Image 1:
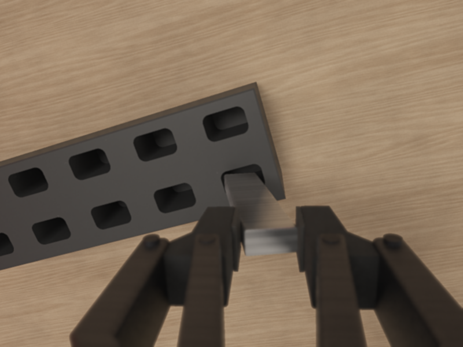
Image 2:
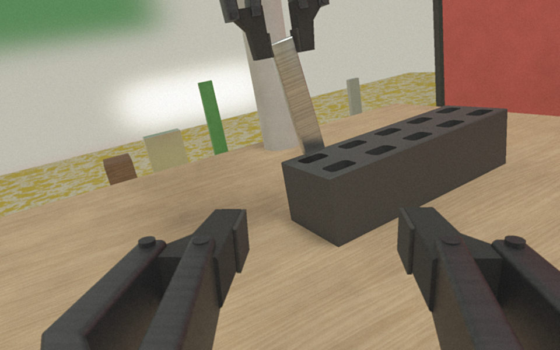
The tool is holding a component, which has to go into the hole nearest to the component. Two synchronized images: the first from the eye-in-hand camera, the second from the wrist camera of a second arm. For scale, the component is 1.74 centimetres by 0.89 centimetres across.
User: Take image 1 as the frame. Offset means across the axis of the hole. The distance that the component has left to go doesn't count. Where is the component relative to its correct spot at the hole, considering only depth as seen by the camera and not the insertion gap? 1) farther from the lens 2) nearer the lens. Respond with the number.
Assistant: 2

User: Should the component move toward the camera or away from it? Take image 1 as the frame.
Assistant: away

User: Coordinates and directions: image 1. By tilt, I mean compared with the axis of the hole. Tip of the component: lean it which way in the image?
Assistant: Right

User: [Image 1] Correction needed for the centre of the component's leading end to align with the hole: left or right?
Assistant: Right

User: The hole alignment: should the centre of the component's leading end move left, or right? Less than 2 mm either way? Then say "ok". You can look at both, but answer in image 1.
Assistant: ok

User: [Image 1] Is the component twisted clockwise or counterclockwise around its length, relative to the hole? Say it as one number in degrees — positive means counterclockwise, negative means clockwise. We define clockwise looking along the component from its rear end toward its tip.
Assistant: -14

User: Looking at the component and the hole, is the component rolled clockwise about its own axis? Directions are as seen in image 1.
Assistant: Yes

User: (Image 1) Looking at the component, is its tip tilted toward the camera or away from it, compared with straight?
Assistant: away

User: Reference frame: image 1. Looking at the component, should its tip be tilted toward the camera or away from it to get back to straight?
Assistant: toward
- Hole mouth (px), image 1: (242, 180)
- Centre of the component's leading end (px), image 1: (240, 181)
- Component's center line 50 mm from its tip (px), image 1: (254, 207)
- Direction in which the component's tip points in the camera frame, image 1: [-0.08, -0.20, 0.98]
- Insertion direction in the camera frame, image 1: [0.09, -0.30, 0.95]
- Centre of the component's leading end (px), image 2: (313, 150)
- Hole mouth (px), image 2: (313, 158)
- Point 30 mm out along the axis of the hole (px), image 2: (307, 121)
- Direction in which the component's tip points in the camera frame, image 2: [0.31, 0.84, 0.45]
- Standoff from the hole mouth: 7 mm
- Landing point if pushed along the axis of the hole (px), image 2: (314, 158)
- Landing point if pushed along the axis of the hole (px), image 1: (241, 177)

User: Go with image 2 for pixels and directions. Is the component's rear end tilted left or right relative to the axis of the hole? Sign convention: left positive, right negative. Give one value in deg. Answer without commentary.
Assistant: 8

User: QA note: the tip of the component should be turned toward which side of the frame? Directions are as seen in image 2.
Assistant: Left

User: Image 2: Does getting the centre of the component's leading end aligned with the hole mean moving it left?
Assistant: Yes
